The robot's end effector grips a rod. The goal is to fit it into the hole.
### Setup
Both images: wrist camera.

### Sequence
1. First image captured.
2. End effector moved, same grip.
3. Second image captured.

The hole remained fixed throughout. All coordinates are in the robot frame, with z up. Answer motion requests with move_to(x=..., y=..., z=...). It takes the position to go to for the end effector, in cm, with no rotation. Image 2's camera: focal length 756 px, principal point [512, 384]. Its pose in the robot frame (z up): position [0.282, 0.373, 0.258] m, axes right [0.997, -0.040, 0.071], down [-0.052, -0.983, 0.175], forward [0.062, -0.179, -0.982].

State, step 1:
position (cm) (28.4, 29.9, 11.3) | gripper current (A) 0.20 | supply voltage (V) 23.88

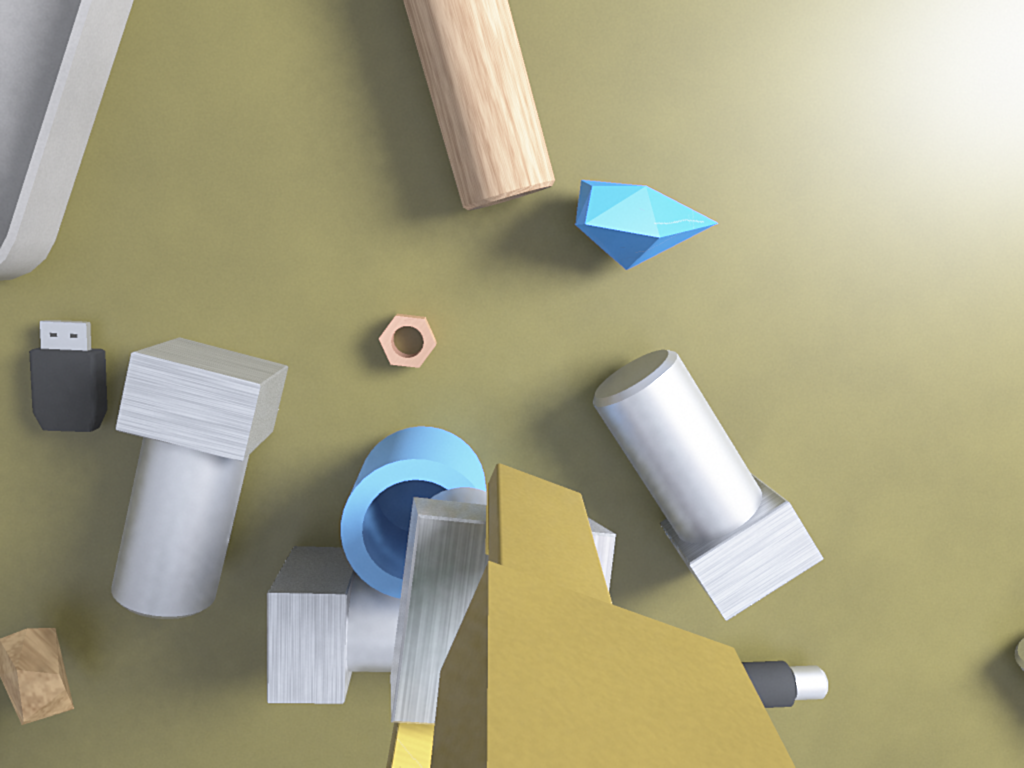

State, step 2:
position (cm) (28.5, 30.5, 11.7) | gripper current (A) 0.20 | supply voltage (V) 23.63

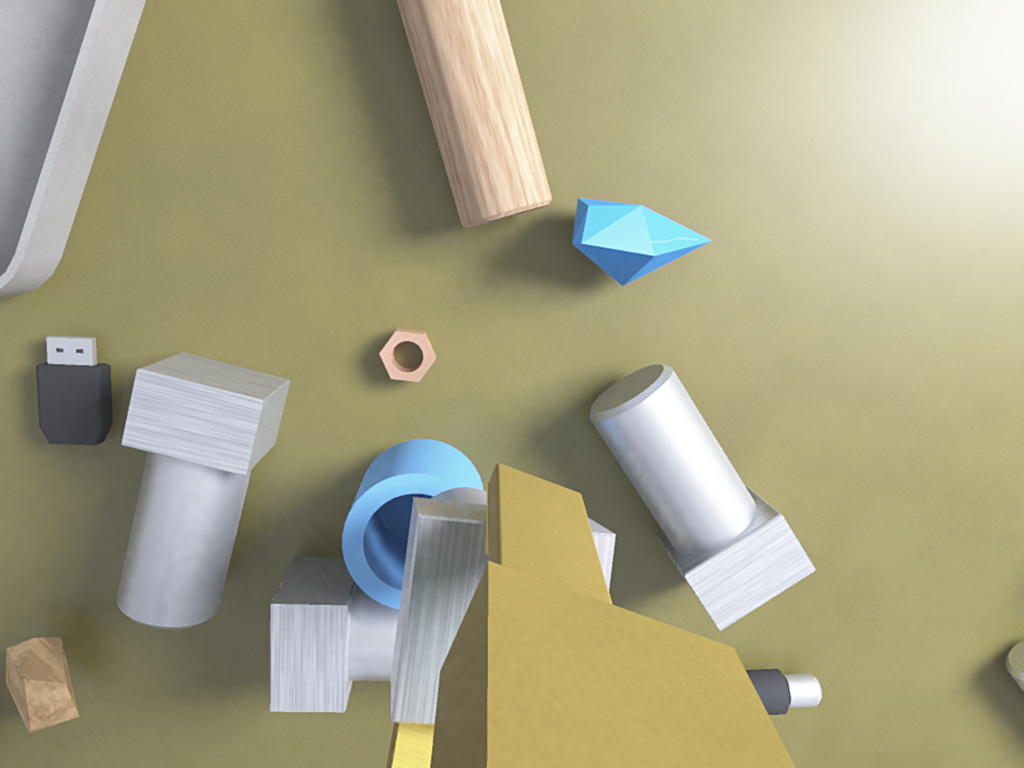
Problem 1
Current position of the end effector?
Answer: (28.5, 30.5, 11.7)
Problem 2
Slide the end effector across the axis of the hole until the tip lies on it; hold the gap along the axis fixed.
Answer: move_to(x=27.1, y=30.0, z=11.7)
